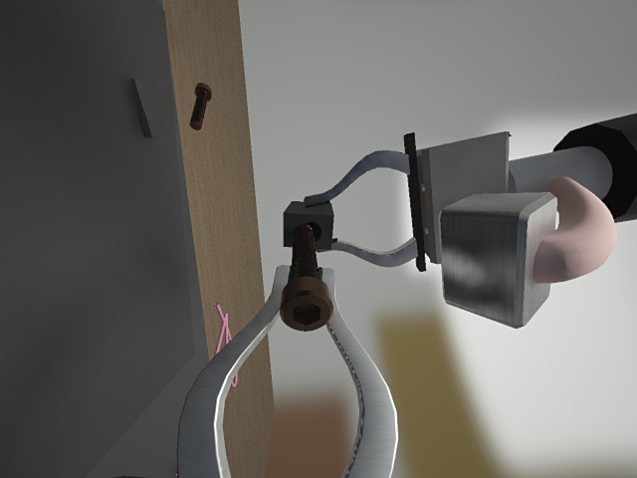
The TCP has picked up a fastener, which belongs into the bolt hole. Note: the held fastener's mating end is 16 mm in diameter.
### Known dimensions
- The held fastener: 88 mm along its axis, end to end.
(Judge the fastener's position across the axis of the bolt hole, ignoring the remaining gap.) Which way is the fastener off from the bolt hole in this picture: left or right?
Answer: left
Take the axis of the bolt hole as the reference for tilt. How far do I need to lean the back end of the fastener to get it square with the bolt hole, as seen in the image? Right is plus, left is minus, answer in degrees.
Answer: -7°
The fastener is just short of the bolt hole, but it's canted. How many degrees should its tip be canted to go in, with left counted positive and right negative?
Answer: -7°
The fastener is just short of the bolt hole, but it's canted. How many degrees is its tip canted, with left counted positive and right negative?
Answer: +7°
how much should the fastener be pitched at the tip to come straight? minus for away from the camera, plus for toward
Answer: -7°
